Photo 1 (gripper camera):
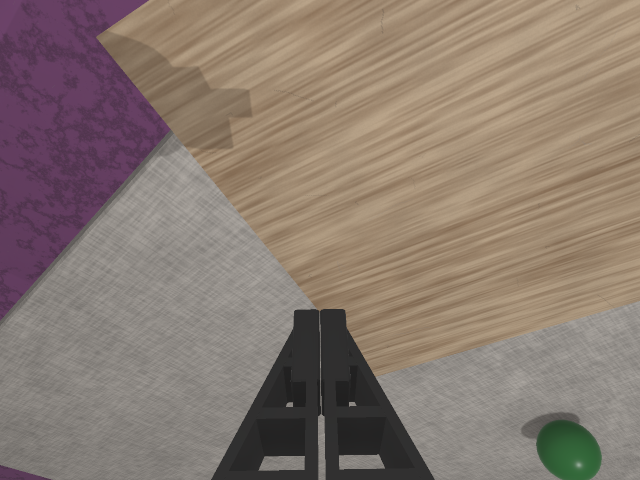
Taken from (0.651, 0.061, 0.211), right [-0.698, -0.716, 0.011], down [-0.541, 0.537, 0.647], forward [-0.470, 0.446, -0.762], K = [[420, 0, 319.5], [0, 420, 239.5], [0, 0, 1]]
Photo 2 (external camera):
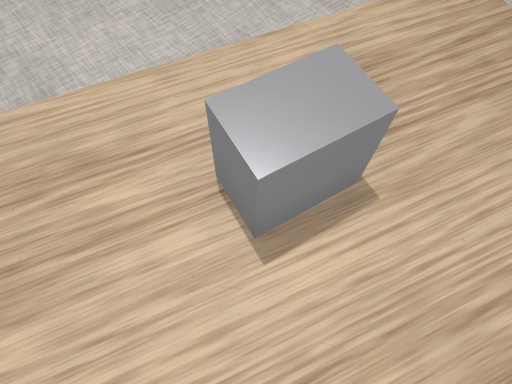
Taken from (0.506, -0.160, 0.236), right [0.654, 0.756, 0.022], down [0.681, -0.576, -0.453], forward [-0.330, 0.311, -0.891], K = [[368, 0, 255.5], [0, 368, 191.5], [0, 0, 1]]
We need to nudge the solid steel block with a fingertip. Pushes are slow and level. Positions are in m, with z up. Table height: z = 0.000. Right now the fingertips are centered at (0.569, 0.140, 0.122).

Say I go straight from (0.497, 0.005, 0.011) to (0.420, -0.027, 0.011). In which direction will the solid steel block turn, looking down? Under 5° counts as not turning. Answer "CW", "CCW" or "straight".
CCW
